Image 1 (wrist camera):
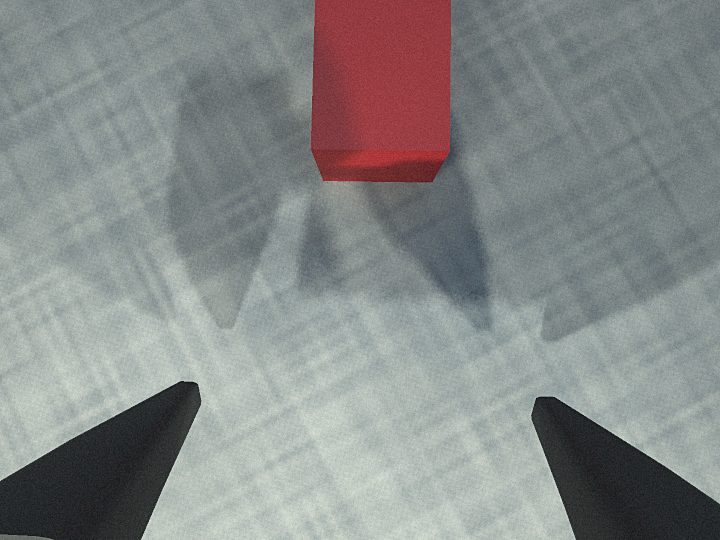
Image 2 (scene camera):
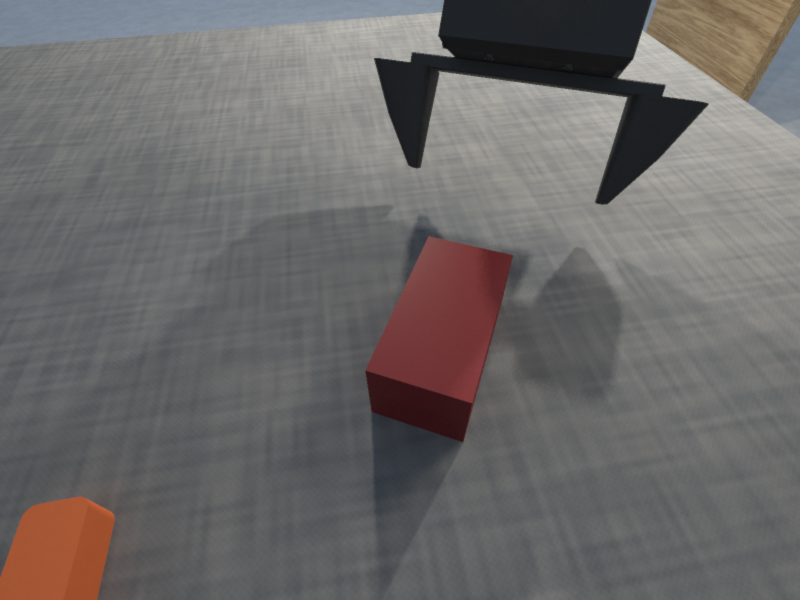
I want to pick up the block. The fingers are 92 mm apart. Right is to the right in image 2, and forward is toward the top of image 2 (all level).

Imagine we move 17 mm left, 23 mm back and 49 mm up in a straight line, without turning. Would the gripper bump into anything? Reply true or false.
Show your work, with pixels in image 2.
Path of the gripper's tip: [502, 184] to [488, 115]
Height above the table: 16 mm to 65 mm
Nothing is in the way.
Answer: false
